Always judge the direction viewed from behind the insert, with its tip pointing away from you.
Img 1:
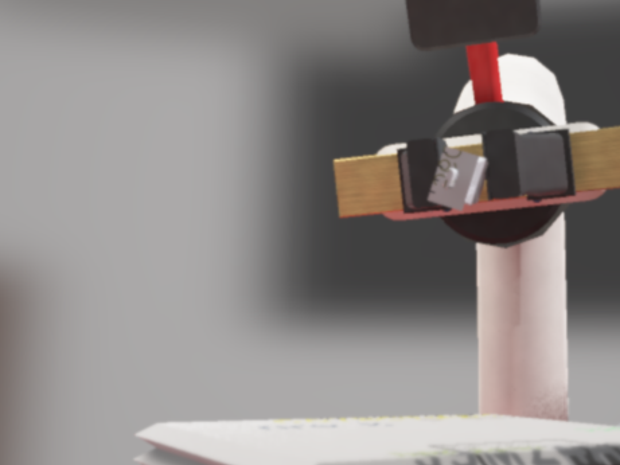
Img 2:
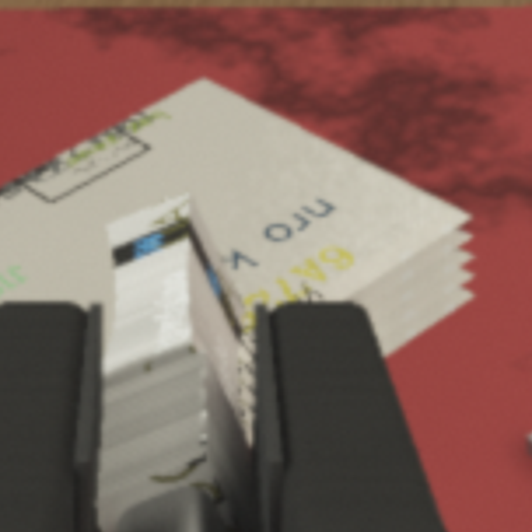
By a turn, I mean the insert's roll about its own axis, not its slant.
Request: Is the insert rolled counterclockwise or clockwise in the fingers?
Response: counterclockwise
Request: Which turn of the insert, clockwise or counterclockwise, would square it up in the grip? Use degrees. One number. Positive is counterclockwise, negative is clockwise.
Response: -24
